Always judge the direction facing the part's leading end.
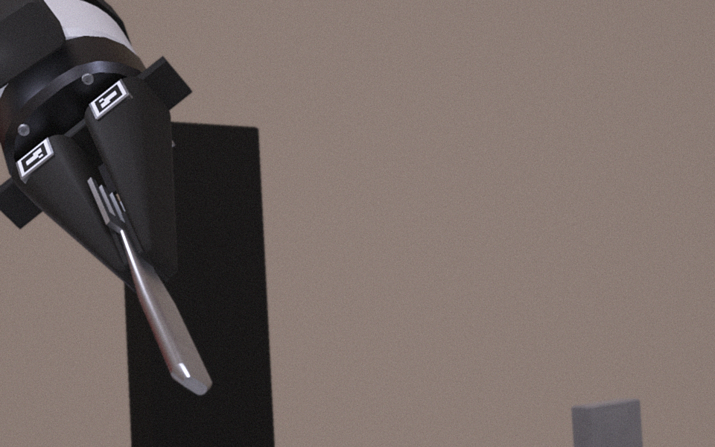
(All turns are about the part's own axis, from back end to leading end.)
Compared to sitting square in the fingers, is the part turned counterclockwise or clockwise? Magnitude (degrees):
Counterclockwise, 10 deg

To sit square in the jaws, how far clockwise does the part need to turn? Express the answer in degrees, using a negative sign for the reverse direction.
10
